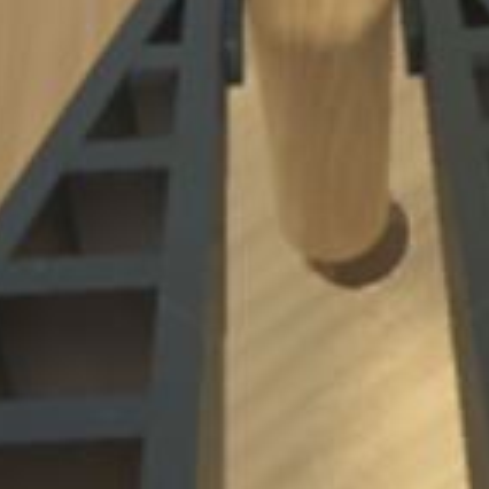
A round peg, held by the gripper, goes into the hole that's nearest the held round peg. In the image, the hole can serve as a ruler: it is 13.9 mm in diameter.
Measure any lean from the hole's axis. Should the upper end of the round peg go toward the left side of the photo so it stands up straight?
Yes
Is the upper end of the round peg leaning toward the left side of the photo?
No
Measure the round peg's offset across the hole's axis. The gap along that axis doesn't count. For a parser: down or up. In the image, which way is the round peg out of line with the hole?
down
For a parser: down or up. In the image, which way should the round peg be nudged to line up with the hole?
up
